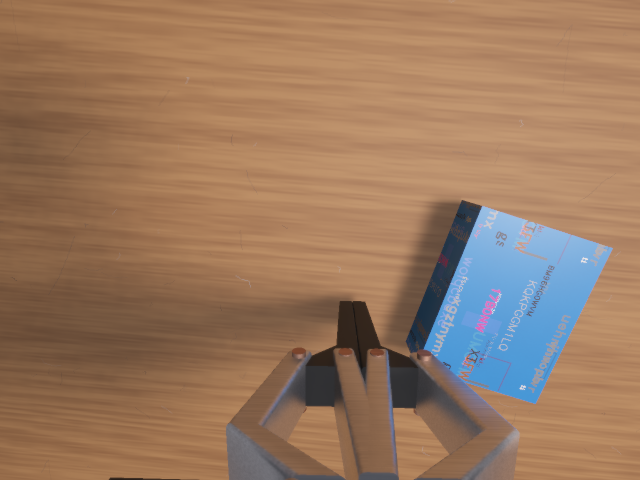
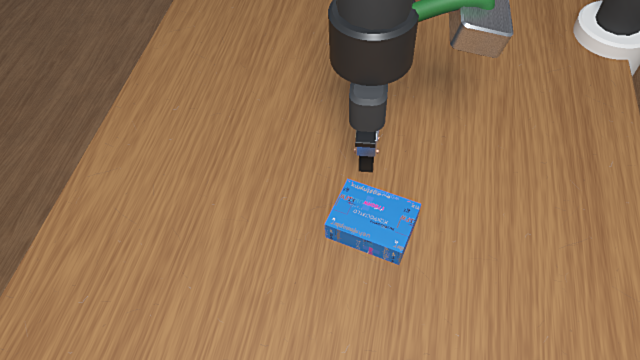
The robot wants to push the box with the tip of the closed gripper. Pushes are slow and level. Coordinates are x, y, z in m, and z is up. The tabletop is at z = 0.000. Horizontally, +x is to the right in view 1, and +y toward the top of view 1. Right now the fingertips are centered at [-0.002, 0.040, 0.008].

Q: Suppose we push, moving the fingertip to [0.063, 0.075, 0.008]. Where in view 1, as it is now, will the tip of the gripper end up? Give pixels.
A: [503, 243]

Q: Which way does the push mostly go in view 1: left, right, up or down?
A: right

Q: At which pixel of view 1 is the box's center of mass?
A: [497, 299]

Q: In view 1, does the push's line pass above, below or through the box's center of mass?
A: Above it

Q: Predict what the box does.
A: It slides, and turns clockwise by about 30° (seen from above).
